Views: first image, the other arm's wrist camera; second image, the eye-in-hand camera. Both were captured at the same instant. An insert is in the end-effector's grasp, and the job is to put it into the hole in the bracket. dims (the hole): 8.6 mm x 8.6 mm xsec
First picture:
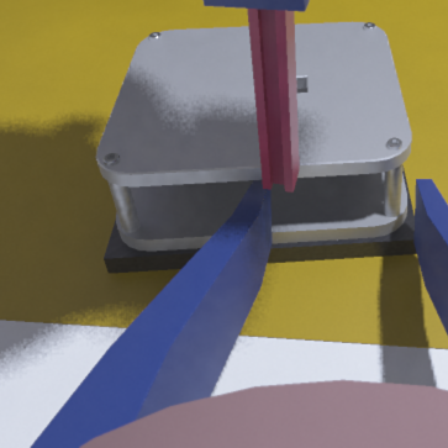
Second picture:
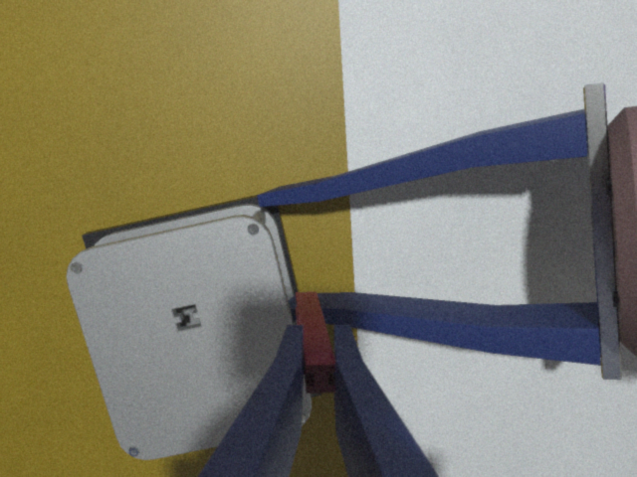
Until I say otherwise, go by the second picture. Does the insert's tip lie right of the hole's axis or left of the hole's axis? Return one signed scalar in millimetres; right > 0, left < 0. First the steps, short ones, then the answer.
Leading end at [306, 302], hole at [186, 318]
Gap along the axis ≈ 1.6 mm
Pushed straight in, it lands at [306, 300]
Its miss has a component of 107.5 px right
Scale that way ≈ 2.74 px/mm
Offset = 107.5 / 2.74 = 39.2 mm
=> 39.2
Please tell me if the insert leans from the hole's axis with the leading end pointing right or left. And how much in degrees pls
Left, 3°
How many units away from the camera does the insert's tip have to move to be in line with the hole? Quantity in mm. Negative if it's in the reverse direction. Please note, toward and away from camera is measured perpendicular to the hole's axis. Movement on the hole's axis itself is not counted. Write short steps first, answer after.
The second picture: leading end at [306, 302], hole at [186, 318]
The first picture: leading end at [281, 179], hole at [292, 84]
Let g be the gap along the axis, d the offset away from the second picture's camera, and s the offset to the right in the second picture
s ≈ 39.2 mm
In the second picture it looks -25.9 mm out along the axis: 0.39 g + 0.9 d - 0.2 s = -25.9
In the first picture it looks -23.3 mm out along the axis: 0.83 g + 0.31 d - 0.46 s = -23.3
Solving: g = 1.4 mm, d = -20.7 mm
=> 20.7
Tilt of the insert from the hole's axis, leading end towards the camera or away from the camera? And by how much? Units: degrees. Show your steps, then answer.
Leading end at [306, 302]
50 mm back along its center line: [315, 349]
If it were straight, that would be at [302, 357]
The difference has a component of 11.1 px towards the camera
At about 3.31 px/mm, that's 11.1 / 3.31 = 3.4 mm
Its tail end leans asin(3.4 / 50) = 4° that way, so its leading end points away from the camera
=> Away, 4°
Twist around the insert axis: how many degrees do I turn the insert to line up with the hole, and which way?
12°, counterclockwise
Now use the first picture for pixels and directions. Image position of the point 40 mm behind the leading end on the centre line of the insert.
[273, 47]
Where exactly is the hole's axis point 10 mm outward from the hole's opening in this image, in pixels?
[290, 56]
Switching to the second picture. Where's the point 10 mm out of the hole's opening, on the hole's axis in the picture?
[180, 327]
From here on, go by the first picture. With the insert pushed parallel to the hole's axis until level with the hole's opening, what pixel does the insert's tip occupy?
[281, 183]
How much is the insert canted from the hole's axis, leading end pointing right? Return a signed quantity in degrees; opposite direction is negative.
-1
